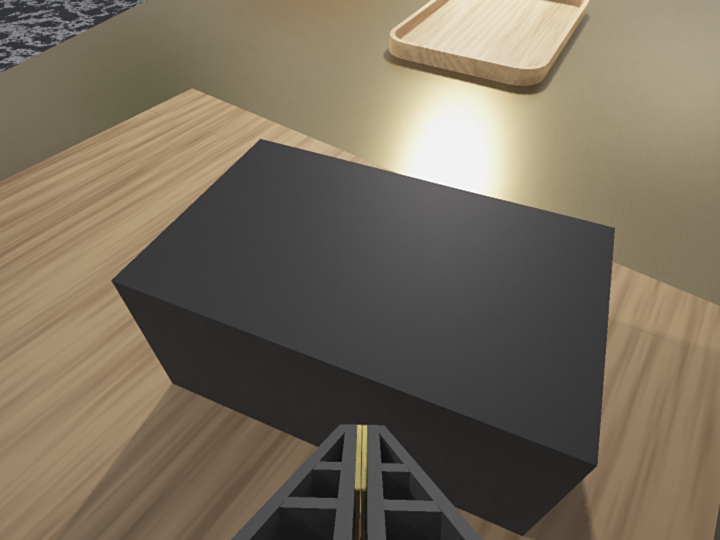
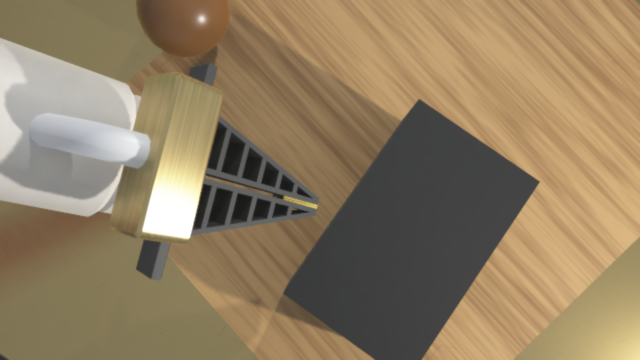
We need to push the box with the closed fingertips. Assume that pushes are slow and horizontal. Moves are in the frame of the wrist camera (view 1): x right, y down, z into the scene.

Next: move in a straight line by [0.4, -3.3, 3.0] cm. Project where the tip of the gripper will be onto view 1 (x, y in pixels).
[374, 313]

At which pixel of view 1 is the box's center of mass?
[374, 312]

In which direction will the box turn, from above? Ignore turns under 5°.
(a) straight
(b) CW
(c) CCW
a
